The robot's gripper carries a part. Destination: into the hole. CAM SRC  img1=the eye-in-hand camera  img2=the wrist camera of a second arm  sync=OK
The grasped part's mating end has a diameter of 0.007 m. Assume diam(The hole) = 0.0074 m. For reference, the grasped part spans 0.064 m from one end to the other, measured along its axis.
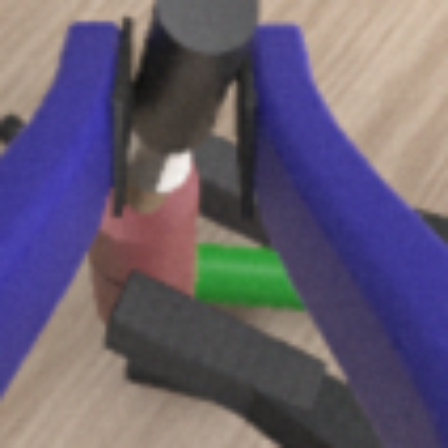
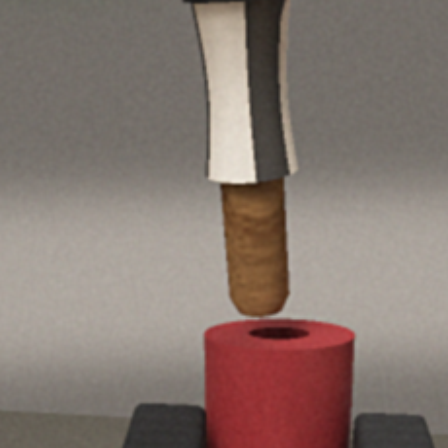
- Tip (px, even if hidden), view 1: x=143, y=192
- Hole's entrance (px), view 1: x=139, y=185
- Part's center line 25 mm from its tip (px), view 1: x=164, y=132
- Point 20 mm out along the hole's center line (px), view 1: x=137, y=120
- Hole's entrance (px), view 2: x=279, y=333
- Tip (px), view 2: x=260, y=309
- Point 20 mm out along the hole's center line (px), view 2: x=282, y=156
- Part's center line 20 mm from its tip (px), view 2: x=248, y=130
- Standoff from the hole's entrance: 3.2 mm
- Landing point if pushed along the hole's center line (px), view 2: x=260, y=335
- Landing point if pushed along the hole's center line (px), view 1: x=143, y=202
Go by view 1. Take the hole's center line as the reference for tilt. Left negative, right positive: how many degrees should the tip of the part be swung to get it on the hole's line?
7°
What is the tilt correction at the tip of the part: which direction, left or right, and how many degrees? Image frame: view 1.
Right, 7°
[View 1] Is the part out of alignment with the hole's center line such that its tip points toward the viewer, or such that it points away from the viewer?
Away
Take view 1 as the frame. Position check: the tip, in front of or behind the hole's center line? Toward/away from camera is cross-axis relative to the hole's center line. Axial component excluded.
In front
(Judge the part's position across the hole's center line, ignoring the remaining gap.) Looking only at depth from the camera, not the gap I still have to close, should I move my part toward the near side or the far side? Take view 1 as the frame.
Toward the far side.
